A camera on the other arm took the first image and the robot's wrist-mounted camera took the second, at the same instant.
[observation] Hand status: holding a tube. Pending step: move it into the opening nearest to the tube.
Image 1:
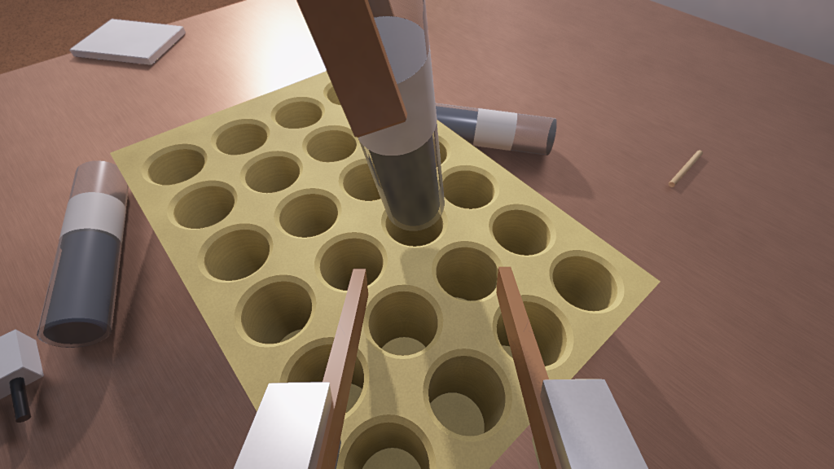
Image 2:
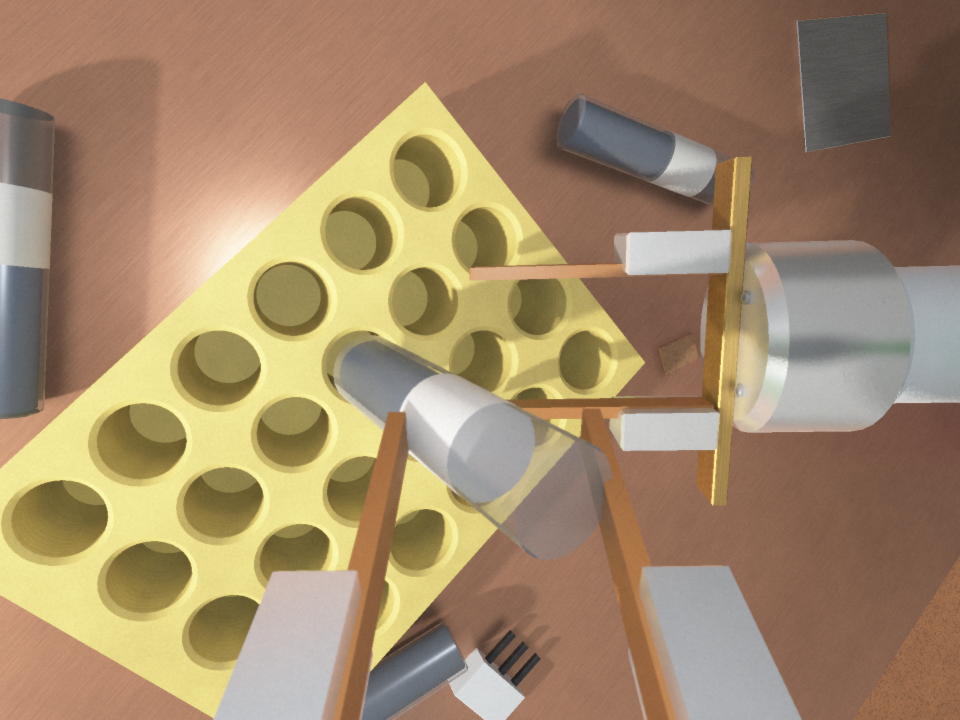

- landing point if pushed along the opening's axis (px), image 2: (363, 365)
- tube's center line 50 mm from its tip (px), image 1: (398, 132)
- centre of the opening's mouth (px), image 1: (414, 220)
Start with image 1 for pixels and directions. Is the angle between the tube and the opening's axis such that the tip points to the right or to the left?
right
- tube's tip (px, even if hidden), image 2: (367, 369)
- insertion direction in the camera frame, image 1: [-0.03, 0.61, 0.79]
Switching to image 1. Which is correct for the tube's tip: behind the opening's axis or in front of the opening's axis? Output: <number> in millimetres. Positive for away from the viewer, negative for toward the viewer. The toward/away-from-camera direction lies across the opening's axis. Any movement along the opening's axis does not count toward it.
0.0
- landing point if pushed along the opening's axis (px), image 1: (414, 220)
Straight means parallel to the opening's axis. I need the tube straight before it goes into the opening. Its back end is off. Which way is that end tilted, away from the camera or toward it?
Toward the camera.
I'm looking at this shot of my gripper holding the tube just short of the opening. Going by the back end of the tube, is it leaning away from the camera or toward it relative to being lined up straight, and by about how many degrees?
Toward the camera, 12°
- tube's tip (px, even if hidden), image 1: (415, 205)
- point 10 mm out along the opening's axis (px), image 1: (414, 206)
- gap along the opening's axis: 10.8 mm
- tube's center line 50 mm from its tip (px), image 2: (431, 412)
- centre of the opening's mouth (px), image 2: (363, 365)
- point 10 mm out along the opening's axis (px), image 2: (367, 369)
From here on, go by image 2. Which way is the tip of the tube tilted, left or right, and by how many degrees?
Left, 13 degrees
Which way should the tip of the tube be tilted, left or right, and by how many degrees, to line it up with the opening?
Right, 13 degrees
